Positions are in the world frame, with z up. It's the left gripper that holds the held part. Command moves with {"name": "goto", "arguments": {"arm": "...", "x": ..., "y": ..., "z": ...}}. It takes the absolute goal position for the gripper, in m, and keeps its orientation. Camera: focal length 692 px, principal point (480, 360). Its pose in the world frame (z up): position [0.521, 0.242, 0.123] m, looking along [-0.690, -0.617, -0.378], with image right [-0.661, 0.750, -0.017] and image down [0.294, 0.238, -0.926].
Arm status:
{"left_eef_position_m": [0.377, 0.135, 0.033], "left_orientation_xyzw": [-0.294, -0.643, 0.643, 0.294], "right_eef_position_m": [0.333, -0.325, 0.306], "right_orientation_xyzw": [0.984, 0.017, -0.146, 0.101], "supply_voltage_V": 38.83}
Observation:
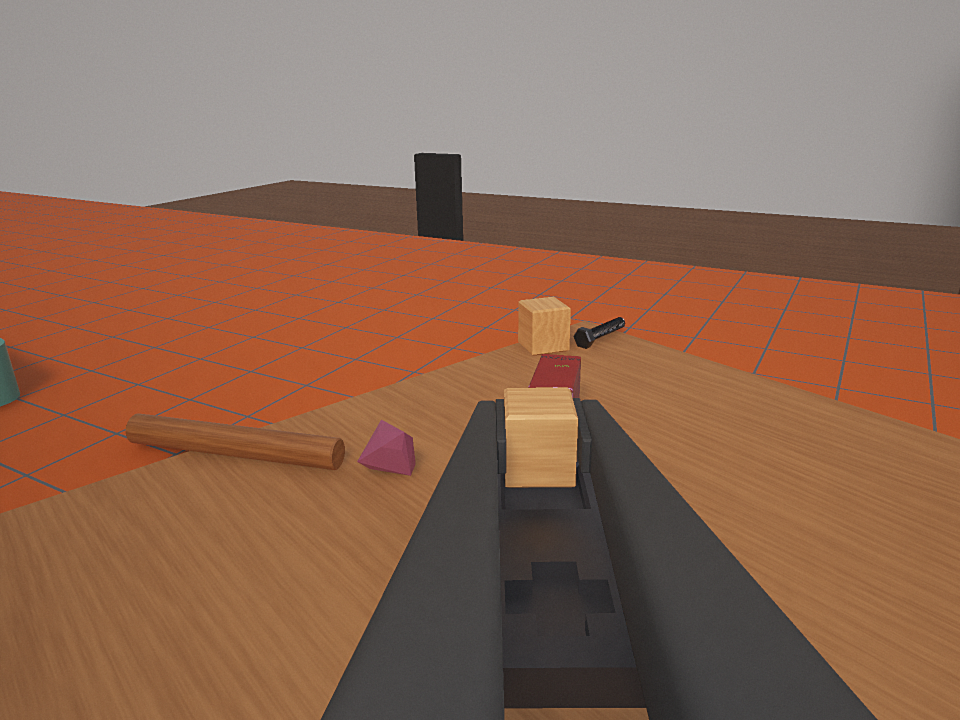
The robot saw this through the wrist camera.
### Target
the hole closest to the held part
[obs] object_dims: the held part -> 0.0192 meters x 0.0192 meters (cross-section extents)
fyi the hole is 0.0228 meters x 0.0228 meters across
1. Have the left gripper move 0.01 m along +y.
{"name": "goto", "arguments": {"arm": "left", "x": 0.377, "y": 0.145, "z": 0.033}}
